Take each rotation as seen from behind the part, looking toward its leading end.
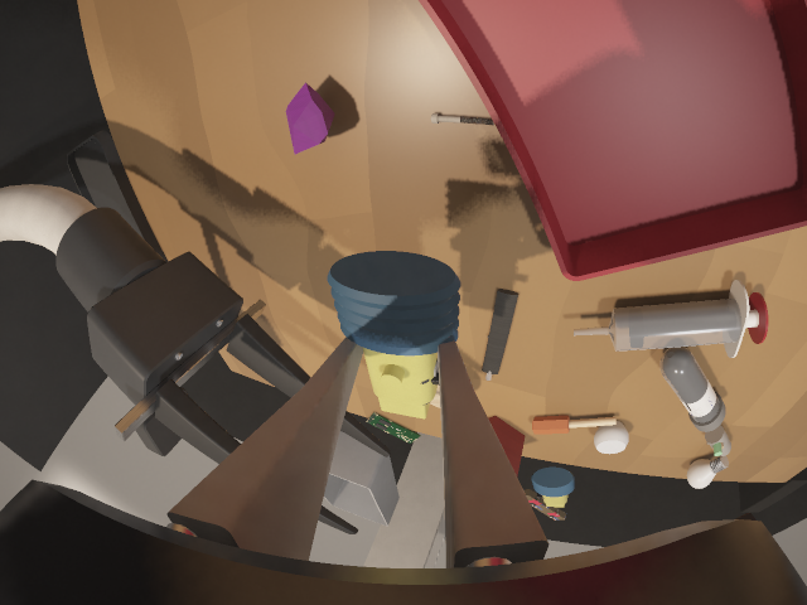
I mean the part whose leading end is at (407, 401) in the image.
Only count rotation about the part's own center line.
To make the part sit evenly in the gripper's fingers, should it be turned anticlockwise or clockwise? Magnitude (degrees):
13 degrees anticlockwise
